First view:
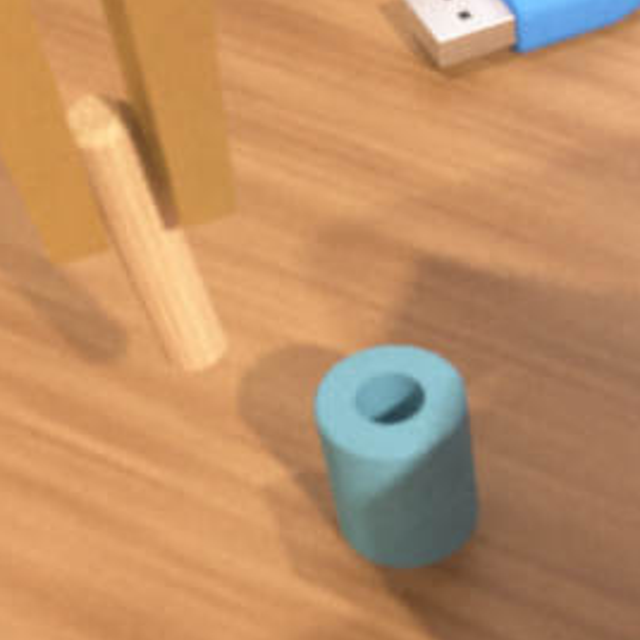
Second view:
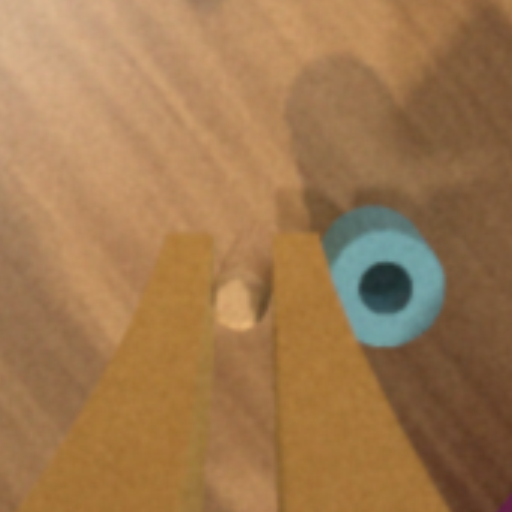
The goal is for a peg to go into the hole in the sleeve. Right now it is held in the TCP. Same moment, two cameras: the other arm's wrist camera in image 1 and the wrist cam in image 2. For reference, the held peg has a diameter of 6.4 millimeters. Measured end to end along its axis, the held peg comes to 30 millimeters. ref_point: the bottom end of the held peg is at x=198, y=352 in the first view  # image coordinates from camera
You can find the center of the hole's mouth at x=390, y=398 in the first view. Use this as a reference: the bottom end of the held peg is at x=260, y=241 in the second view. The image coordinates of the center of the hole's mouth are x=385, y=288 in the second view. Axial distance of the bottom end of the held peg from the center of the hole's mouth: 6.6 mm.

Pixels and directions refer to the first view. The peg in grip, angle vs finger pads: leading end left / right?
Right

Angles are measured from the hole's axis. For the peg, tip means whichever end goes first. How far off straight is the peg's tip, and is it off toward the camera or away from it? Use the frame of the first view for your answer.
2°, away from the camera

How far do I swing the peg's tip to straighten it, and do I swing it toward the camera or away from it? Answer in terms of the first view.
2°, toward the camera

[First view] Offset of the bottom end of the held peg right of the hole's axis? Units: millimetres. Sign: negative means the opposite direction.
-18.1

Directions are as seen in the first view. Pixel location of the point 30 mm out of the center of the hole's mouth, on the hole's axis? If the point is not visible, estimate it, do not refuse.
x=349, y=162

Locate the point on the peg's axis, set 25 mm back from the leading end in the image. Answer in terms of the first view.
x=112, y=156

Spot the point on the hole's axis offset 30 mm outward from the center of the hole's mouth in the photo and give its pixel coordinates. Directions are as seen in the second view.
x=415, y=352

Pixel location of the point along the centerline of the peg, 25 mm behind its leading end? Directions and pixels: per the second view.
x=242, y=290

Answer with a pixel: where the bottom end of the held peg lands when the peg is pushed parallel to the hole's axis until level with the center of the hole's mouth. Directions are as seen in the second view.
x=260, y=232

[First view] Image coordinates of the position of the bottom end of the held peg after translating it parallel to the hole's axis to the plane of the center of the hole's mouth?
x=212, y=398
